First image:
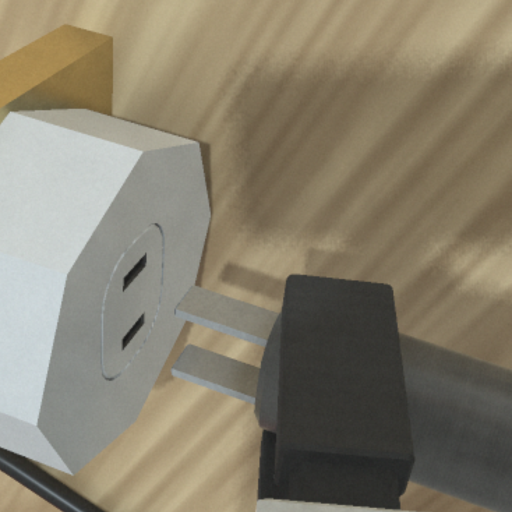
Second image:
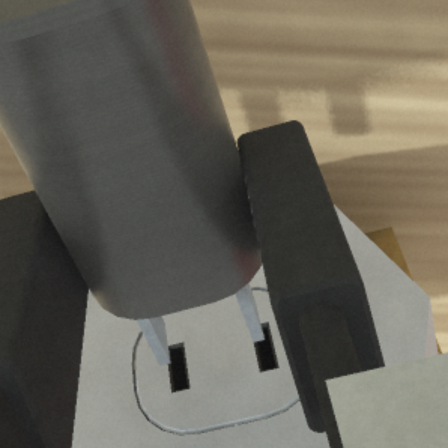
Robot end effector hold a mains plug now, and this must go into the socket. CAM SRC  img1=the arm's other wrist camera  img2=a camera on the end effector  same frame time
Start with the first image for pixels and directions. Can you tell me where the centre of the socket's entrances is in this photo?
(134, 302)
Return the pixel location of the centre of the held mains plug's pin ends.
(180, 330)
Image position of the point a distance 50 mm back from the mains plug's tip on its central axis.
(489, 435)
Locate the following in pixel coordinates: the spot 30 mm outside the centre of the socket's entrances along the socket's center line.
(306, 360)
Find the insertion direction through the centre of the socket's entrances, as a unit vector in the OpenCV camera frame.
[-0.94, -0.28, 0.19]
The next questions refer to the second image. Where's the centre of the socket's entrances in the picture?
(220, 356)
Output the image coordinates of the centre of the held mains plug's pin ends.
(208, 333)
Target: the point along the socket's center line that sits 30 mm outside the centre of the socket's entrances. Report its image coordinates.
(164, 224)
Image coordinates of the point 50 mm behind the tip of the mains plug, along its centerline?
(89, 55)
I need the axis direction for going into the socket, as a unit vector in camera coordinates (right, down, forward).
[0.30, 0.73, 0.61]
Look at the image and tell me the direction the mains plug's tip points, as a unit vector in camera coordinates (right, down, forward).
[0.30, 0.73, 0.61]
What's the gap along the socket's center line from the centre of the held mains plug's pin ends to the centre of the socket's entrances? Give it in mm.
9 mm
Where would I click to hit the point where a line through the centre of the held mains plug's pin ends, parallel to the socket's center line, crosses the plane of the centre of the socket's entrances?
(224, 371)
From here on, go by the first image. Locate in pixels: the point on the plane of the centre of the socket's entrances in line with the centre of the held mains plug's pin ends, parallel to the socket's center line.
(127, 311)
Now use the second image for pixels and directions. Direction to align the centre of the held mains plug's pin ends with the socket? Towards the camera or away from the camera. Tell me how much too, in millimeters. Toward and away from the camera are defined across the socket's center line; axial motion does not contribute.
Away, 2 mm
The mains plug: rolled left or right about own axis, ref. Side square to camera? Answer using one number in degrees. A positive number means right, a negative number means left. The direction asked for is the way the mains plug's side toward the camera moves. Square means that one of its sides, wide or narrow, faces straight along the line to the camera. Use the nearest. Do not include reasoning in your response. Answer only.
-11.1
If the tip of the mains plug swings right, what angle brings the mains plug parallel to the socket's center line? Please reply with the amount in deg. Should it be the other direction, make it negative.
0.0
